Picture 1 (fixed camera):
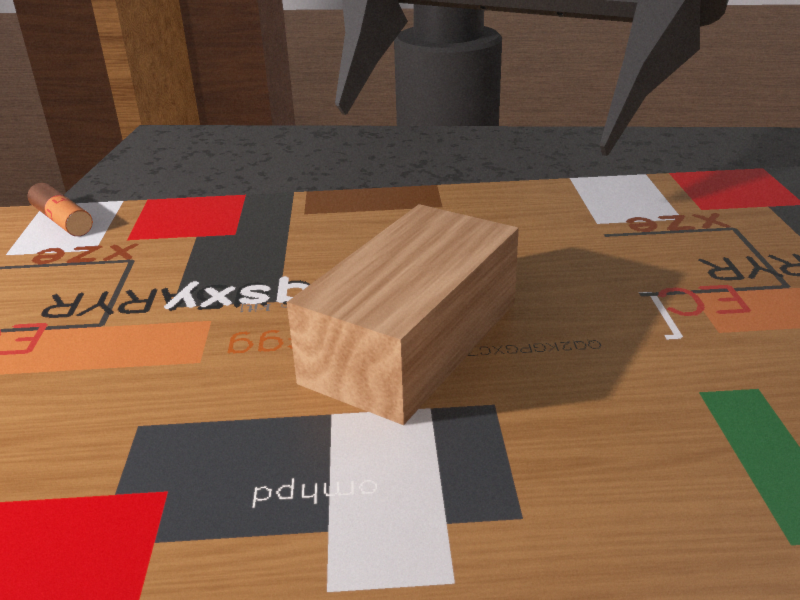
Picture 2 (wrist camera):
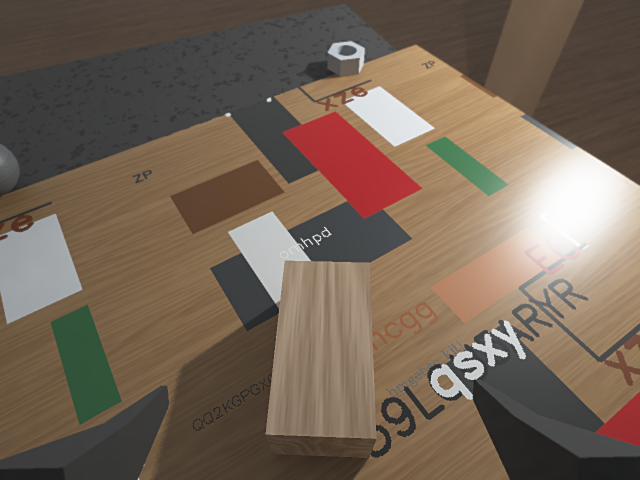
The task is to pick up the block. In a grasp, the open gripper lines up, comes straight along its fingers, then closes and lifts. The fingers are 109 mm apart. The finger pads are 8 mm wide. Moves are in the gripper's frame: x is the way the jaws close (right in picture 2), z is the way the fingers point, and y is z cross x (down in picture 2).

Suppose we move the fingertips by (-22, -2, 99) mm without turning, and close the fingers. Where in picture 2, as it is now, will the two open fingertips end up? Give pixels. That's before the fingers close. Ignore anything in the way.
(188, 298) and (375, 295)

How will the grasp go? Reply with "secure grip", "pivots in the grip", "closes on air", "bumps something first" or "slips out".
secure grip

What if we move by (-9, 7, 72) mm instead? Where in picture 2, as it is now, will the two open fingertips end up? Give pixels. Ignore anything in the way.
(199, 330) and (407, 326)

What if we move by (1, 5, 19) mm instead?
(187, 380) and (457, 375)

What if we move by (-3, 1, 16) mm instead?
(173, 375) and (449, 369)

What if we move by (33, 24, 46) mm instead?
(275, 386) and (505, 382)

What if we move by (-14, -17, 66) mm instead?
(181, 291) and (398, 287)

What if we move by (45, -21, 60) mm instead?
(300, 284) and (524, 280)

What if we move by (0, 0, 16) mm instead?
(182, 372) and (458, 367)

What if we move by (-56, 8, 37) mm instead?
(73, 366) and (317, 361)
